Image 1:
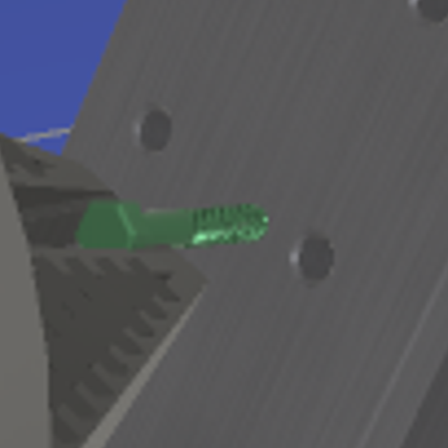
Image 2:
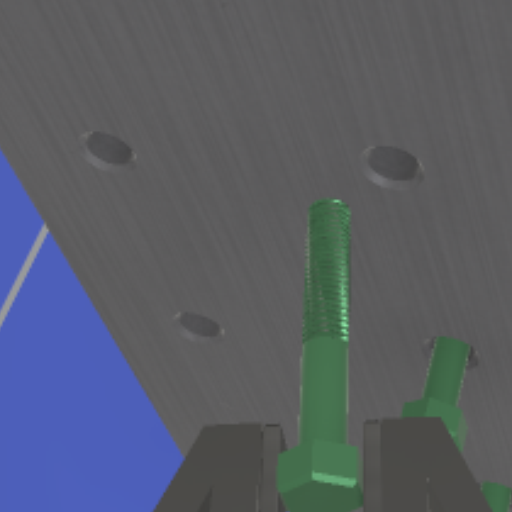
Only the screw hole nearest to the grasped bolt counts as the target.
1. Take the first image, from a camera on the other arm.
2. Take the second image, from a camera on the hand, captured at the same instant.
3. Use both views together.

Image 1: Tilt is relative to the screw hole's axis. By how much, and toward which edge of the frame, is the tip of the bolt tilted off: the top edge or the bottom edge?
6° toward the top edge

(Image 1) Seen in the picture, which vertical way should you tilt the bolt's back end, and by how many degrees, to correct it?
Up, 6°

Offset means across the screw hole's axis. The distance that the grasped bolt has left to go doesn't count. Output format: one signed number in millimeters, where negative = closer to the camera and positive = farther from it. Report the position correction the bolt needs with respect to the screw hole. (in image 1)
-3.1

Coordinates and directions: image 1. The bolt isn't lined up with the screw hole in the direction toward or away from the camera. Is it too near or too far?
Too far

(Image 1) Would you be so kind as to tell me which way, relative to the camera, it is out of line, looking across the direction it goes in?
Away from the camera

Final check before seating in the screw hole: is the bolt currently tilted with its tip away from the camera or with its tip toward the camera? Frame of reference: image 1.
It is tilted with its tip 13° away from the camera.

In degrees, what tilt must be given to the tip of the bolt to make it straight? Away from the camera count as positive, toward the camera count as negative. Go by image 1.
-13°

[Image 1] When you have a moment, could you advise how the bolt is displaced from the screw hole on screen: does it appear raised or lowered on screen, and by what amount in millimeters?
Raised, 3.0 mm

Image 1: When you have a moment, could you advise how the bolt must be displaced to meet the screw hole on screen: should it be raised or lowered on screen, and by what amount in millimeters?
Lowered, 3.0 mm
